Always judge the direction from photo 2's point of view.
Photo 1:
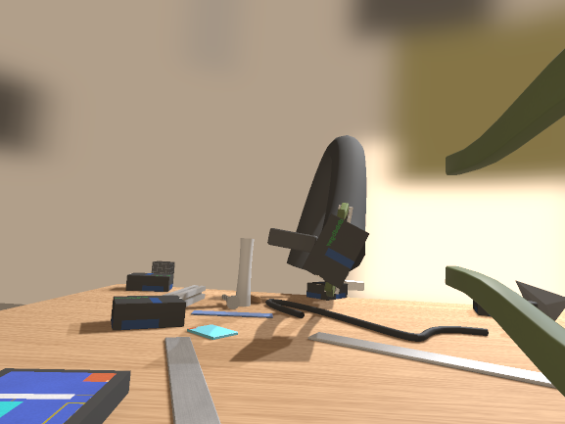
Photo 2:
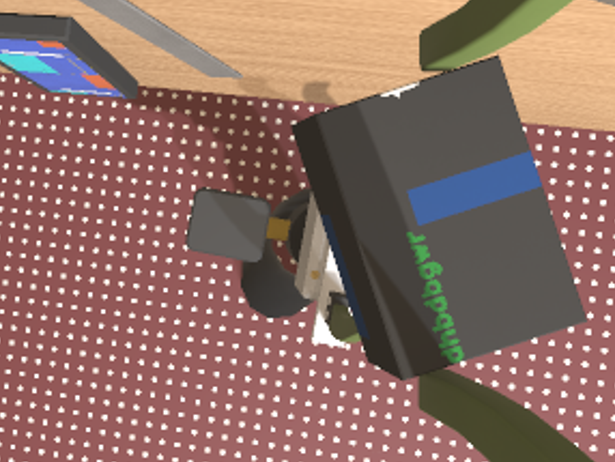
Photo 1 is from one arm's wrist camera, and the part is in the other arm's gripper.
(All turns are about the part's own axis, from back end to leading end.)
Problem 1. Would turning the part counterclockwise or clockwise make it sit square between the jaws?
clockwise

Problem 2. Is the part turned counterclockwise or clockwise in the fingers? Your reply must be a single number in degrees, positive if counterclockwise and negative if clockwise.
18

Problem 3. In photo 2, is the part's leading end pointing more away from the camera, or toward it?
away
